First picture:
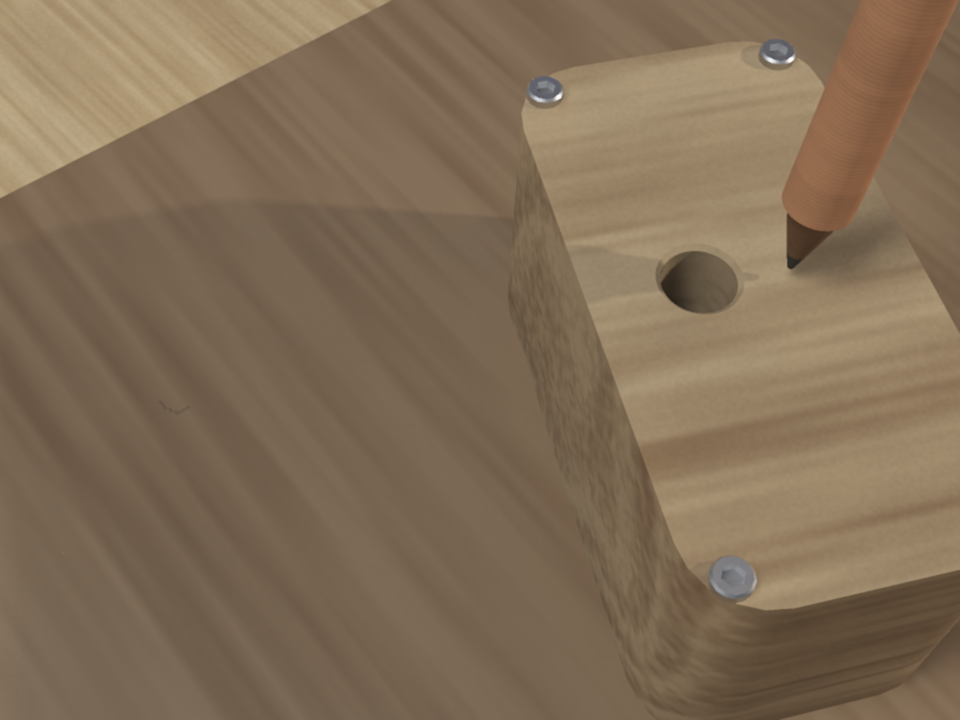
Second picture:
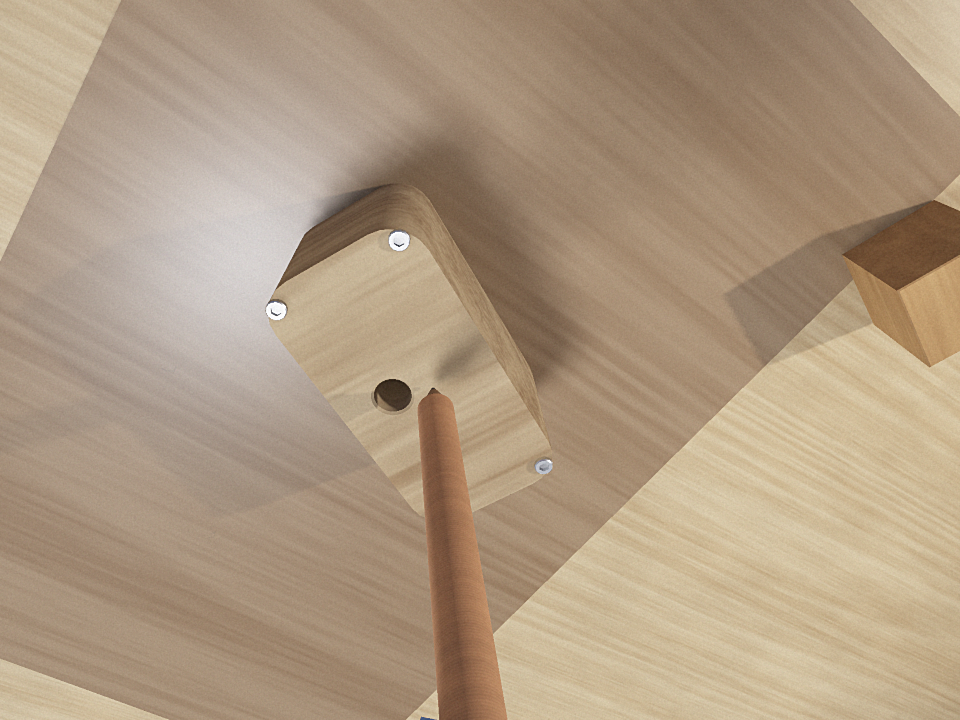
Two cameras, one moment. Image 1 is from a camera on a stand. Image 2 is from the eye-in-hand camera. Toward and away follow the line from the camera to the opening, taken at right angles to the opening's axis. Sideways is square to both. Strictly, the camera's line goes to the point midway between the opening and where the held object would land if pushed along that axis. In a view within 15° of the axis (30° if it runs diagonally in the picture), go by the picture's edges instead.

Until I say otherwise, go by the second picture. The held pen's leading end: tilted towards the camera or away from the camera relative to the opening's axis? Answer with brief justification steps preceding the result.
Leading end at (433,388)
50 mm back along its center line: (444,479)
If it were straight, that would be at (433,491)
The difference has a component of 11.9 px towards the camera
At about 3.27 px/mm, that's 11.9 / 3.27 = 3.6 mm
Its back end leans asin(3.6 / 50) = 4° that way, so its leading end points away from the camera
Answer: away

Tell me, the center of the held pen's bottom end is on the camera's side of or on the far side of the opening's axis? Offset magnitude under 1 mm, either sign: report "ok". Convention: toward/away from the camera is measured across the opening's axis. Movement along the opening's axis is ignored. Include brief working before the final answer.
The second picture: leading end at (433,388), opening at (392,396)
The first picture: leading end at (790,266), opening at (699,278)
Let g be the gap along the axis, d the offset away from the second picture's camera, and s the offset to the right in the second picture
s ≈ 12.4 mm
In the second picture it looks -3.6 mm out along the axis: 0.52 g + 0.86 d - 0.05 s = -3.6
In the first picture it looks 5.1 mm out along the axis: 0.62 g - 0.78 d - 0.04 s = 5.1
Solving: g = 2.7 mm, d = -5.1 mm
Answer: camera's side

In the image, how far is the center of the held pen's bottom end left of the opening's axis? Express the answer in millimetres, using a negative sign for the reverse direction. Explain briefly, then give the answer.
Leading end at (433,388), opening at (392,396)
Gap along the axis ≈ 2.6 mm
Pushed straight in, it lands at (433,384)
Its miss has a component of 39.7 px right
Scale that way ≈ 3.21 px/mm
Offset = 39.7 / 3.21 = 12.4 mm
Answer: -12.4

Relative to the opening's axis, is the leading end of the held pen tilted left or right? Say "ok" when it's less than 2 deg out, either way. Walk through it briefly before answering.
Leading end at (433,388)
50 mm back along its center line: (444,479)
If it were straight, that would be at (433,491)
The difference has a component of 10.2 px right
At about 4.08 px/mm, that's 10.2 / 4.08 = 2.5 mm
Its back end leans asin(2.5 / 50) = 3° that way, so its leading end points left
Answer: left

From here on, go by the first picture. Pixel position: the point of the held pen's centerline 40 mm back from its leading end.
(881,61)

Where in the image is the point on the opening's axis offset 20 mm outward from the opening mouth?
(723,191)

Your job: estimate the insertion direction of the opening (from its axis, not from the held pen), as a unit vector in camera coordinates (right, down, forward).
[-0.03, 0.55, 0.83]

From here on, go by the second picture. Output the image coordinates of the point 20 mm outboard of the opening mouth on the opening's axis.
(389,432)

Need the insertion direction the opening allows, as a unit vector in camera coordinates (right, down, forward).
[-0.06, -0.47, 0.88]

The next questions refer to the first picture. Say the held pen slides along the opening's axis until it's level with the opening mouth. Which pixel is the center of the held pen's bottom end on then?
(786,277)

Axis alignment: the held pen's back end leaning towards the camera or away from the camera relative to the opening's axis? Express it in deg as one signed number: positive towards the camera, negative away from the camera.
-4

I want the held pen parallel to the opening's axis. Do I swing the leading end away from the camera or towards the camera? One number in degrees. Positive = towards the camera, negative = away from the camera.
-4
